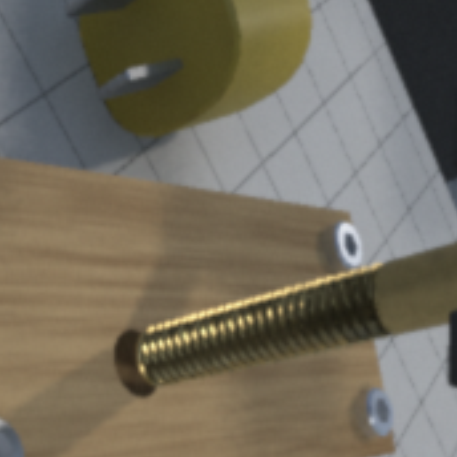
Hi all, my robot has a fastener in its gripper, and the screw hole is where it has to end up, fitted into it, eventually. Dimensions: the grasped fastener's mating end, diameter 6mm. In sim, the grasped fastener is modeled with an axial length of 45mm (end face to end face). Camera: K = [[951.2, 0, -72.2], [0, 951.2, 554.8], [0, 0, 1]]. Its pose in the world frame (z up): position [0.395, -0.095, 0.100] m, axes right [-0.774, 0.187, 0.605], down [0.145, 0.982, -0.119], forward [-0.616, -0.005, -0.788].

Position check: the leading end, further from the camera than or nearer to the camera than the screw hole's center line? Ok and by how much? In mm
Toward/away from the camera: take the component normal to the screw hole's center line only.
0.0 mm

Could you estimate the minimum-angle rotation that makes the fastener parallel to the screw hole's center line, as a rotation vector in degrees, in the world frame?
[5, -1, 0]

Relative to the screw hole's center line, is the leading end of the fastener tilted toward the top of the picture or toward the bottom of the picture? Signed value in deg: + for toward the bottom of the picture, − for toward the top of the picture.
-5

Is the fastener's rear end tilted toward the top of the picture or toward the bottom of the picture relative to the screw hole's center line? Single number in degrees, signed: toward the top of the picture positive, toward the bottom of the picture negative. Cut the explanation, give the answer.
-5

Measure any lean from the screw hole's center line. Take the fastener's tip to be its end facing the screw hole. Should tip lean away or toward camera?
toward

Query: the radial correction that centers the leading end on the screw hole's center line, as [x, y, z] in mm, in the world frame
[0.0, 0.0, 0.0]

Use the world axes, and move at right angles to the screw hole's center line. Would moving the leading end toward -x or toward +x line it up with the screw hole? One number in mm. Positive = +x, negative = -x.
0.0
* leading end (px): (154, 357)
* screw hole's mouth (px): (137, 363)
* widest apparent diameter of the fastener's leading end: 60 px
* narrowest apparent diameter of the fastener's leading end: 37 px
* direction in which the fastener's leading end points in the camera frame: [-0.61, 0.03, 0.79]
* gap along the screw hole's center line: 2.2 mm
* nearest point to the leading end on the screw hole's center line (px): (154, 357)
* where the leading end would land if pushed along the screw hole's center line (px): (137, 363)
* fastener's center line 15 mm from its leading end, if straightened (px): (292, 308)
